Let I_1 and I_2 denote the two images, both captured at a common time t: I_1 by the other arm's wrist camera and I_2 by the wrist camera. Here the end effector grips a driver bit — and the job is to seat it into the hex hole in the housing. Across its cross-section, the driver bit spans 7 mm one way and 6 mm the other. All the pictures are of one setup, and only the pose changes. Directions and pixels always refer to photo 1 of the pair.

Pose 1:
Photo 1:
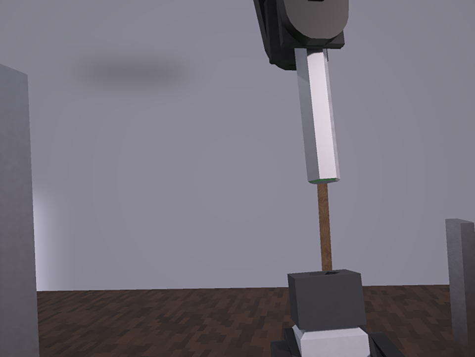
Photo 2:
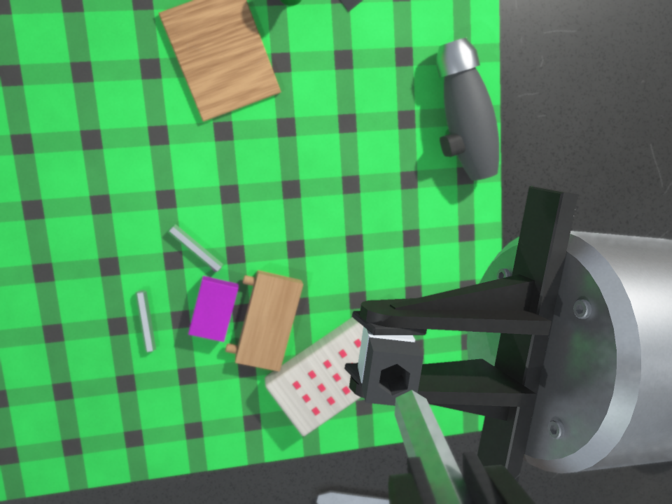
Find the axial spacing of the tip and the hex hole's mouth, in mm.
18.5

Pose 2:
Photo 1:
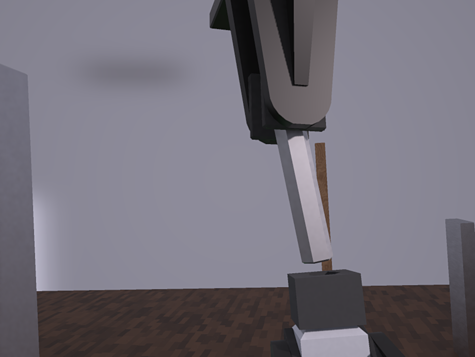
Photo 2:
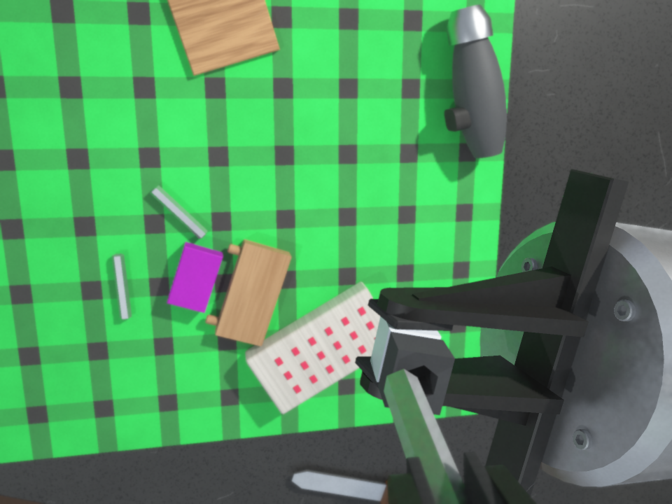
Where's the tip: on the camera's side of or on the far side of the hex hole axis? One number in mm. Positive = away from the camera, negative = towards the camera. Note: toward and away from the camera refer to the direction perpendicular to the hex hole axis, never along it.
4.5
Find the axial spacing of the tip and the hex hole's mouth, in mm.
2.3
